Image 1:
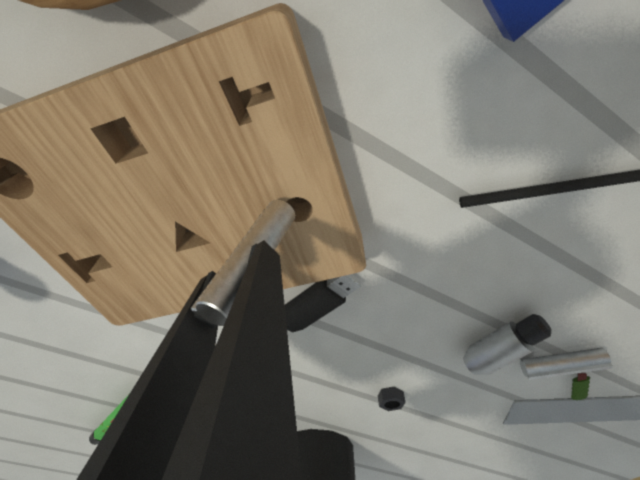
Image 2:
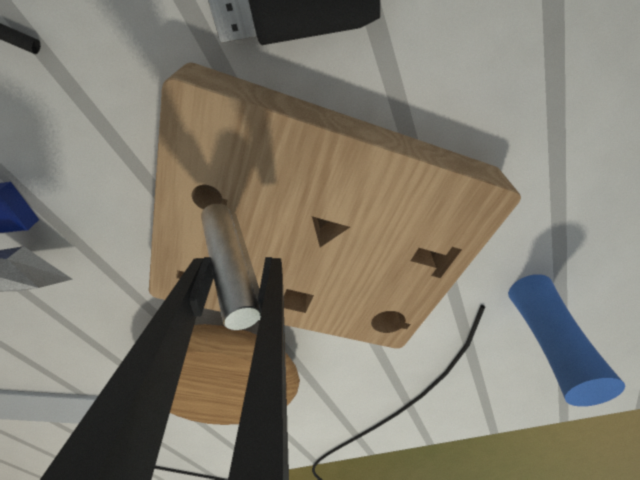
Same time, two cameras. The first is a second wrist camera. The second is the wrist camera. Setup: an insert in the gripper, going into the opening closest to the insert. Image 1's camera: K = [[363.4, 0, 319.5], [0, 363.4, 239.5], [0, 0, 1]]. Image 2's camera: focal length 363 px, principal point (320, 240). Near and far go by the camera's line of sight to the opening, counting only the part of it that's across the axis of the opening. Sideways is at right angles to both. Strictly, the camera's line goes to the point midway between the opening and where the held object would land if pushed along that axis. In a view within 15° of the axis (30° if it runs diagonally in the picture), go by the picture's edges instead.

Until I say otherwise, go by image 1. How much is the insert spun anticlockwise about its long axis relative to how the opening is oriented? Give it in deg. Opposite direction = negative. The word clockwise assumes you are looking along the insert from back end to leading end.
-1
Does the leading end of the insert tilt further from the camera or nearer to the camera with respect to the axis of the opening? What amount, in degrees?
10° nearer
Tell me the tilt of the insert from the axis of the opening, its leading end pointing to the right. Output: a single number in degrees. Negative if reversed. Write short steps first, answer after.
Leading end at (282, 210)
30 mm back along its center line: (241, 271)
If it were straight, that would be at (273, 267)
The difference has a component of 33.0 px to the left
At about 3.36 px/mm, that's 33.0 / 3.36 = 9.8 mm
Its back end leans asin(9.8 / 30) = 19° that way, so its leading end points to the right
Answer: 19
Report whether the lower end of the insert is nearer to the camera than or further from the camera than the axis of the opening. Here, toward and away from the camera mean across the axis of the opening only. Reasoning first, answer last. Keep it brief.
Image 1: leading end at (282, 210), opening at (297, 209)
Image 2: leading end at (215, 214), opening at (207, 198)
Let g be the gap along the axis, d the offset away from image 1's camera, and s the offset to the right in image 1
s ≈ -5.6 mm
In image 1 it looks 0.9 mm out along the axis: 0.56 g + 0.83 d + 0.03 s = 0.9
In image 2 it looks 4.3 mm out along the axis: 0.58 g - 0.79 d - 0.2 s = 4.3
Solving: g = 3.8 mm, d = -1.3 mm
Answer: Nearer
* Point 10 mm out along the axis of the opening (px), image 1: (296, 225)
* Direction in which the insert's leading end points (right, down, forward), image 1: [0.35, -0.67, 0.66]
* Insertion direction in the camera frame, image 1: [0.00, -0.62, 0.78]
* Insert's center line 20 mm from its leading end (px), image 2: (225, 252)
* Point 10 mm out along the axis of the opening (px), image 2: (200, 213)
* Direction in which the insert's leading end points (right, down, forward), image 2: [-0.35, -0.67, 0.66]
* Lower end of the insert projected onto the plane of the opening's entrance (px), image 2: (218, 209)
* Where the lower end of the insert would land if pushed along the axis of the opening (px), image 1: (282, 205)
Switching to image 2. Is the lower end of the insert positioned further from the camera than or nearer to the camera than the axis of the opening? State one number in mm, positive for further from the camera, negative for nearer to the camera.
2.7
